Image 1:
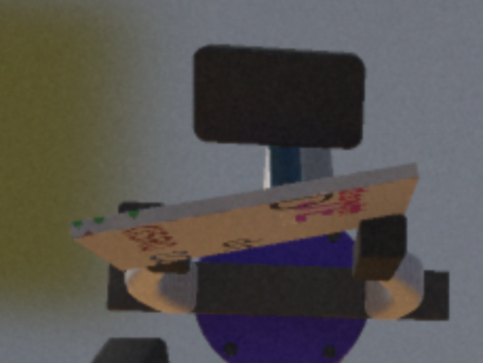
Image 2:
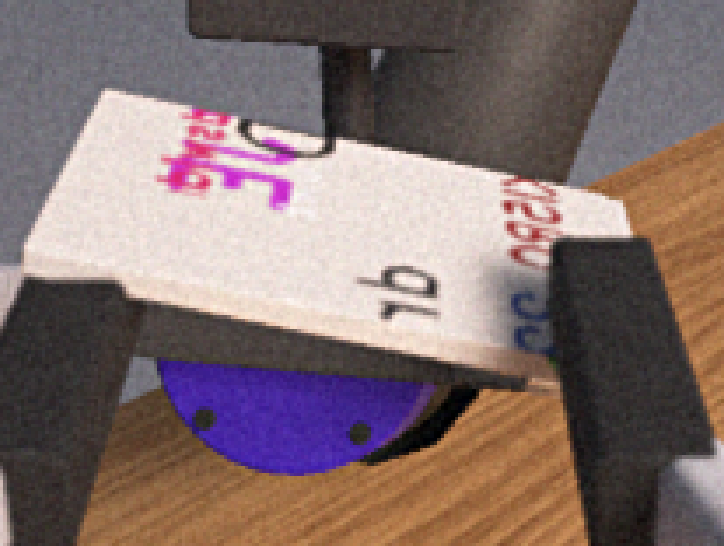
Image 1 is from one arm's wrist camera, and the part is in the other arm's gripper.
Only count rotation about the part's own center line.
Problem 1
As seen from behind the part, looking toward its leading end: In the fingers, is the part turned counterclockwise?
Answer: No

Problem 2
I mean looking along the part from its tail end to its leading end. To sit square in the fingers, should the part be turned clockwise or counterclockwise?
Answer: Counterclockwise

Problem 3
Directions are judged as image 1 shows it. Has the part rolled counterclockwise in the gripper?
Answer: Yes
